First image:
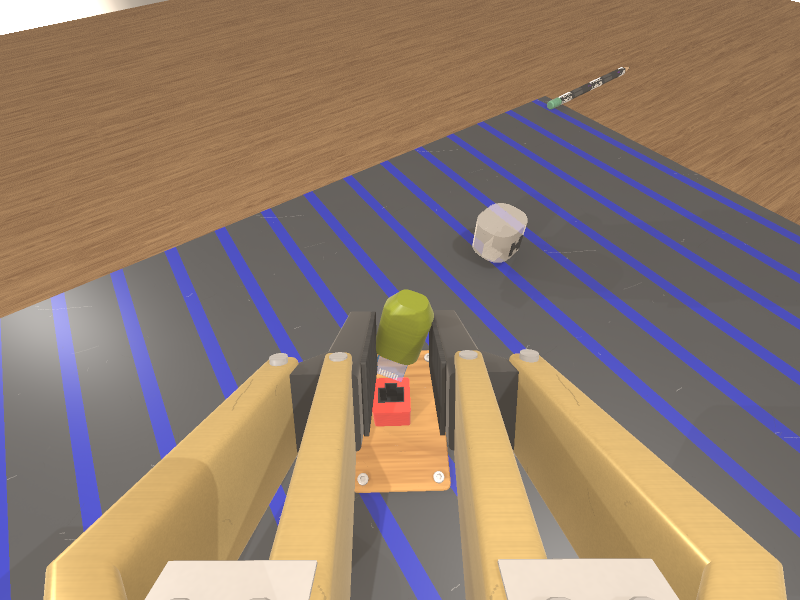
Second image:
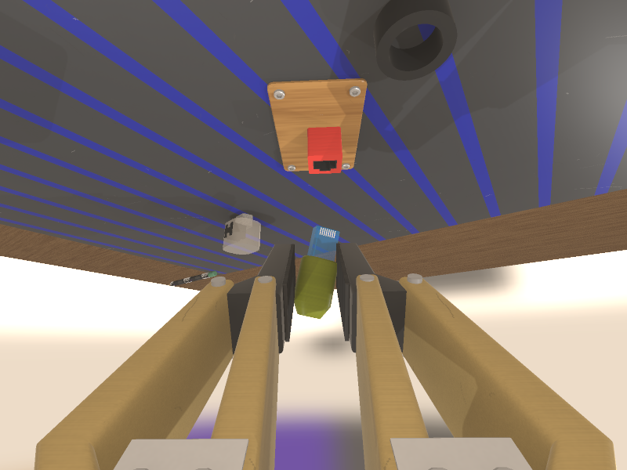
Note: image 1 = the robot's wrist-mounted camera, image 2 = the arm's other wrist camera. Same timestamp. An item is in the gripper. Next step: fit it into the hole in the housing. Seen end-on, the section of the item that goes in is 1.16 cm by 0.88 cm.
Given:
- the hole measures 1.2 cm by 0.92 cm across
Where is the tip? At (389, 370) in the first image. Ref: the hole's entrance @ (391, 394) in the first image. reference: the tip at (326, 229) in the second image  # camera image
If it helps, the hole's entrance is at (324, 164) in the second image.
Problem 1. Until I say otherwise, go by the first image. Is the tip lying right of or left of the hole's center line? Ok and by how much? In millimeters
0.1 mm right
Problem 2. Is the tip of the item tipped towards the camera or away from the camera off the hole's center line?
Towards
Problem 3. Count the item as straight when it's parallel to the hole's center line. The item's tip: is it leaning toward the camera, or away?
toward
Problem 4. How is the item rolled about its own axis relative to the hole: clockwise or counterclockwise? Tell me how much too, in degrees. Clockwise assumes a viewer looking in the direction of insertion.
18° clockwise
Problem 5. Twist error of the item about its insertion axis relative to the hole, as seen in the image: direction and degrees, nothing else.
clockwise 18°
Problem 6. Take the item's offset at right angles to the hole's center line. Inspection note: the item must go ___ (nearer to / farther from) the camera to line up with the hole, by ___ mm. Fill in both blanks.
Farther from, 8.2 mm
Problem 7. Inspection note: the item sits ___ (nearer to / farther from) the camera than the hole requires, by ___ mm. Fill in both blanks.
Nearer to, 8.2 mm
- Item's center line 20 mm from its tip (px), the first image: (399, 339)
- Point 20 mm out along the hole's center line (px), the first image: (389, 376)
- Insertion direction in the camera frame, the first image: [0.03, 0.62, 0.78]
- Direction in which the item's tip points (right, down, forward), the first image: [-0.19, 0.71, 0.68]
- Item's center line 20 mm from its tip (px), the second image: (318, 270)
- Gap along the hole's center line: 41.8 mm
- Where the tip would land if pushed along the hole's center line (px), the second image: (323, 156)
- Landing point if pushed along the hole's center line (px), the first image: (392, 410)
